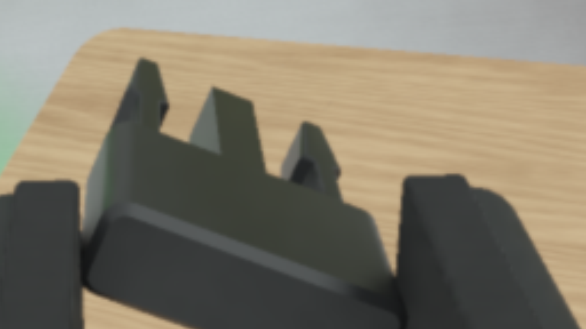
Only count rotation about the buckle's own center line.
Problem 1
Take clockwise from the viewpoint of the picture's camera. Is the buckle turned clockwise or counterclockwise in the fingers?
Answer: Clockwise
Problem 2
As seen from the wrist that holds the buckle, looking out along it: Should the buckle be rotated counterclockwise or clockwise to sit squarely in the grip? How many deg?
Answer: Counterclockwise, 23°
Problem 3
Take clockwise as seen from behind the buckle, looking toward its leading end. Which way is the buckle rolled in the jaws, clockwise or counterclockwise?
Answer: Clockwise
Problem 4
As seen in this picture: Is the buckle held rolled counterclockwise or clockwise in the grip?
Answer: Clockwise
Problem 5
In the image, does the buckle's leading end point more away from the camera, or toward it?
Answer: Away
